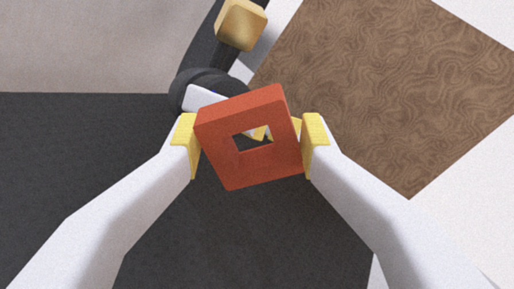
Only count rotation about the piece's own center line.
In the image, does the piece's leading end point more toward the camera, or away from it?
Away

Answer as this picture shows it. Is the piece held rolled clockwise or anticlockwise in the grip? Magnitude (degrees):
19° anticlockwise

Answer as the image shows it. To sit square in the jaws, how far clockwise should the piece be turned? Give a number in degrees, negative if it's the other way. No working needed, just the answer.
19

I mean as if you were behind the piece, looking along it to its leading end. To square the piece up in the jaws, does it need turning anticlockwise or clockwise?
Clockwise

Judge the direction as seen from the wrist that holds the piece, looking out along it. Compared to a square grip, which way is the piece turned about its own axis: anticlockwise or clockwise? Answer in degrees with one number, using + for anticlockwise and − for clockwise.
19
